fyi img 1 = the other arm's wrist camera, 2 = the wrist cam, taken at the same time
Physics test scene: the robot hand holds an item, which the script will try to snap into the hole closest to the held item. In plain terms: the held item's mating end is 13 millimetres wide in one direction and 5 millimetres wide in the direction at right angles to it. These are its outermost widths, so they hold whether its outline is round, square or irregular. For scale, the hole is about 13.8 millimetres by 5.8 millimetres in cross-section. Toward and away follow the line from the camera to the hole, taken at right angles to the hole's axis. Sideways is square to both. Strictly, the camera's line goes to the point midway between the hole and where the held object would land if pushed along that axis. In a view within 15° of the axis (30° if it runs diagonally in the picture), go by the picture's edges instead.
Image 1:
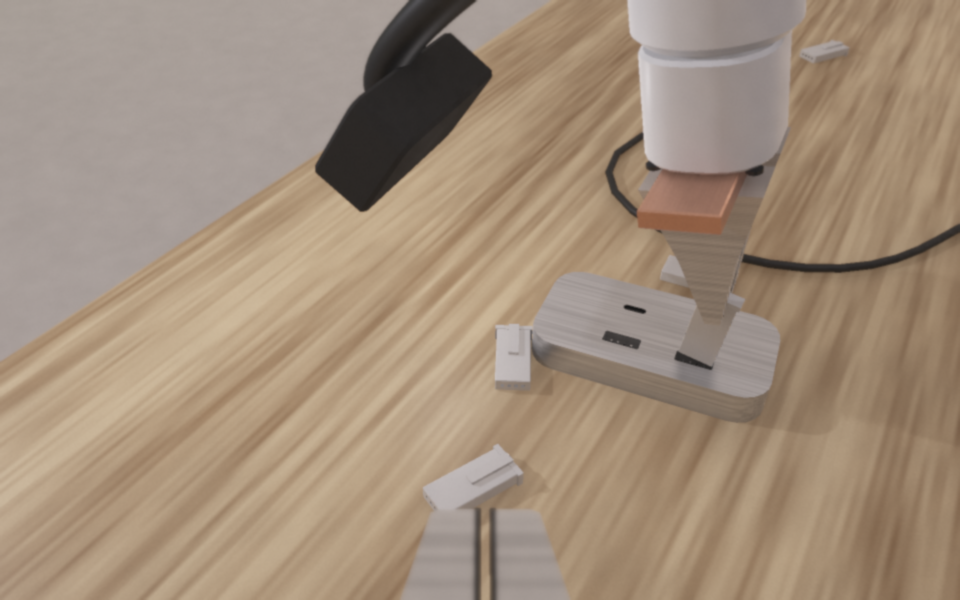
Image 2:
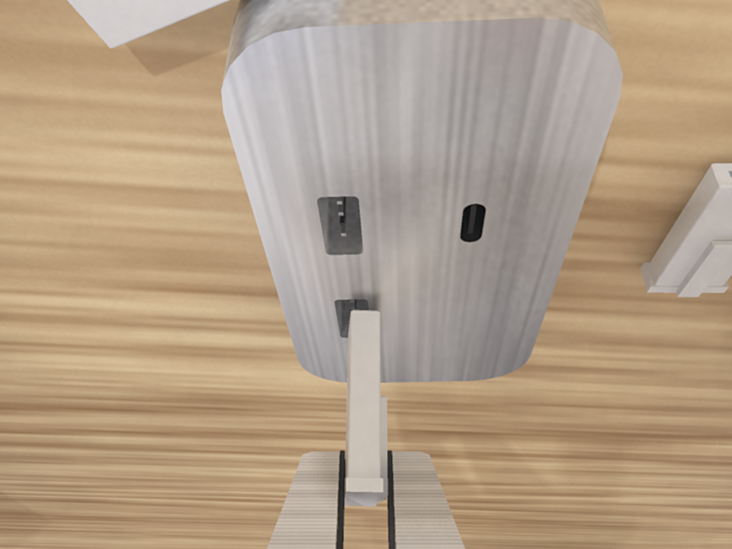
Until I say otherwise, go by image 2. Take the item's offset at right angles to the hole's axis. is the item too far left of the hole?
no

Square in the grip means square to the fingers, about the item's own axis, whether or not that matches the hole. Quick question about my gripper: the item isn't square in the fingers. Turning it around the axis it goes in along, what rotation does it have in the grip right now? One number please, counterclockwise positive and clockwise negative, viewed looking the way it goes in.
-4°

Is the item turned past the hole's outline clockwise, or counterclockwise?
clockwise

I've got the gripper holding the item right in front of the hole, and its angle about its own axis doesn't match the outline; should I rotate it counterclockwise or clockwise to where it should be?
Rotate it 7° counterclockwise.

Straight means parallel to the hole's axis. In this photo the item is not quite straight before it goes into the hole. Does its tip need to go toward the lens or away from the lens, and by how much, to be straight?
Away from the lens, 6°

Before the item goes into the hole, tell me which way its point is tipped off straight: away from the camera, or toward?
Toward

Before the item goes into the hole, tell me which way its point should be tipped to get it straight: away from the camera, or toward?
Away
